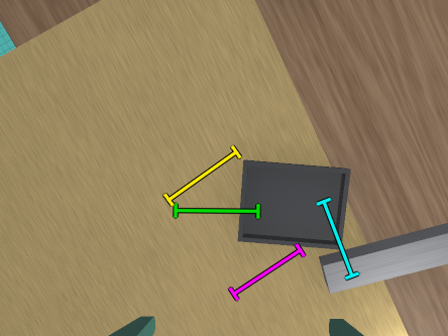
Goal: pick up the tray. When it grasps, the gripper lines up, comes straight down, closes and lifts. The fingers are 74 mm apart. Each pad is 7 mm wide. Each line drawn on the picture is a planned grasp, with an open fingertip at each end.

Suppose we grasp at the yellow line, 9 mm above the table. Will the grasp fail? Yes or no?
Yes
